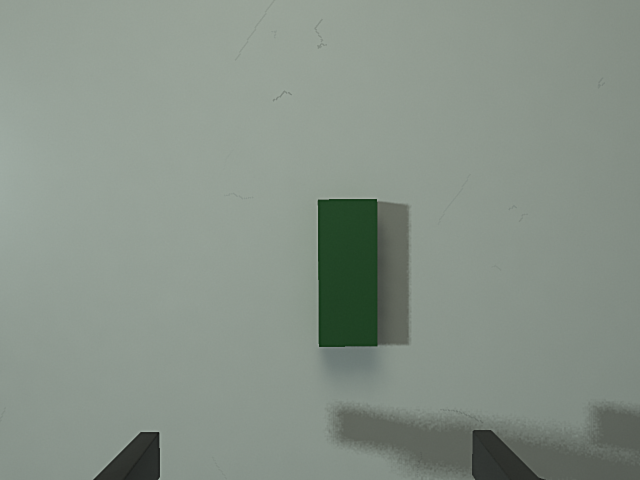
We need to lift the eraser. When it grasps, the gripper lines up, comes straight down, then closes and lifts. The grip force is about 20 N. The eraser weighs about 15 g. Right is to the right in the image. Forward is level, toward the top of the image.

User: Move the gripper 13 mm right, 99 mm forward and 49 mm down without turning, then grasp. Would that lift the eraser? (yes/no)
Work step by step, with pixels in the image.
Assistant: Open fingertips: (224, 166) and (469, 166)
Their height above the table: 7 mm
Way in: clear.
Between the pads: nothing. They close 6 mm to the side of it.
Answer: no
